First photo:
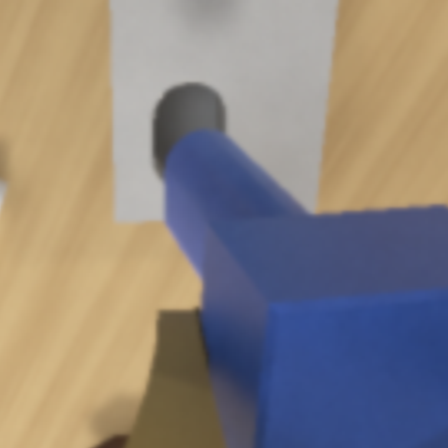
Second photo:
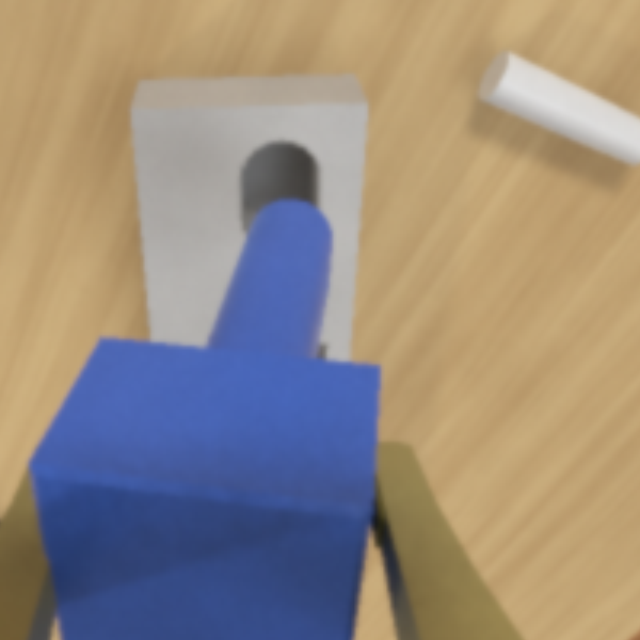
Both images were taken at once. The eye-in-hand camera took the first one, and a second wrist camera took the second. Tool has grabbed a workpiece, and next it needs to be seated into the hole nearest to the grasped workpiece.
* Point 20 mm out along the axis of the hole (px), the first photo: (196, 163)
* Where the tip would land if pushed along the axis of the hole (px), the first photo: (188, 142)
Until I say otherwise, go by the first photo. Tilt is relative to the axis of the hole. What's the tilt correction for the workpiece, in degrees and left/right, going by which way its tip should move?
10.3° right
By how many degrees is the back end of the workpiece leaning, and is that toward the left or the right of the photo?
10.3°, toward the right.
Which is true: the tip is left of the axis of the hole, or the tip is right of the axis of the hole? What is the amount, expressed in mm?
0.6 mm left
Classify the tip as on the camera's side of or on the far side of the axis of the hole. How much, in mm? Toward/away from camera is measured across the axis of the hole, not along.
0.9 mm to the far side
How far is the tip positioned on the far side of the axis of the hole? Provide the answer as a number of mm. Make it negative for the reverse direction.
0.9
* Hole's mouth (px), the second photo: (280, 200)
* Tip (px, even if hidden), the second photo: (290, 258)
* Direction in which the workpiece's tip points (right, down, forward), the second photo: [0.18, -0.57, 0.80]
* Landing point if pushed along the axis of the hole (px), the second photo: (281, 196)
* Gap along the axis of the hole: 33.1 mm
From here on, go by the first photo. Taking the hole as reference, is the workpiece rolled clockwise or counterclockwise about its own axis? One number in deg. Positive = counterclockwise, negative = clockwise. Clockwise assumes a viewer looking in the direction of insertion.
-1.5
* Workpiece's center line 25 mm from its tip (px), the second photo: (274, 318)
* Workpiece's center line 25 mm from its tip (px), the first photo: (234, 228)
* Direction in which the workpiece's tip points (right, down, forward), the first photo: [-0.17, -0.50, 0.85]
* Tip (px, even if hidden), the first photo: (200, 186)
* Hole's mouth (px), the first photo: (189, 138)
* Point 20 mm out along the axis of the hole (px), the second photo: (285, 235)
